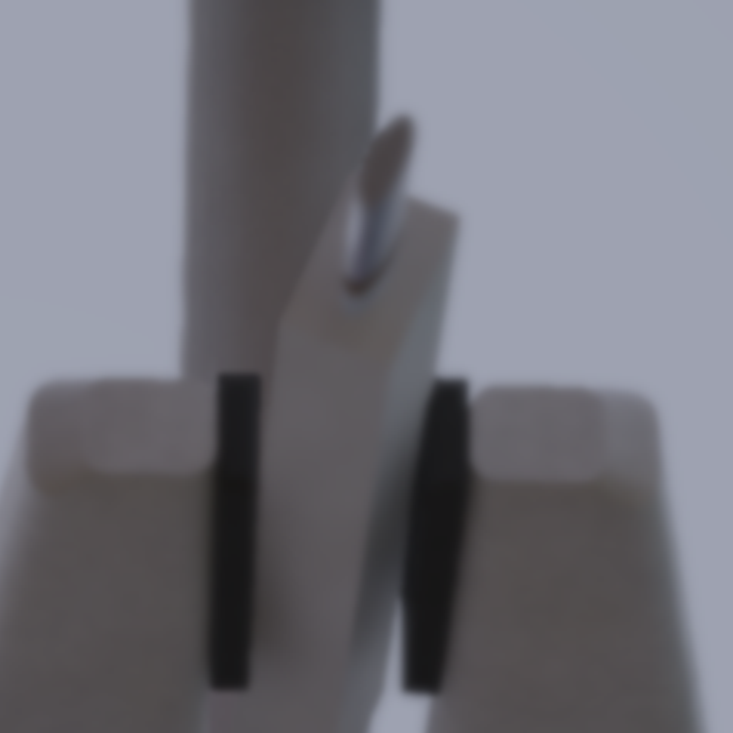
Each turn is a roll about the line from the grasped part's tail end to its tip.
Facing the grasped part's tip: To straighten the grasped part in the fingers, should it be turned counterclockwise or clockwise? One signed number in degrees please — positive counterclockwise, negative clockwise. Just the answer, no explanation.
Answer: 22

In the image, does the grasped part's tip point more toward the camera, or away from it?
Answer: toward
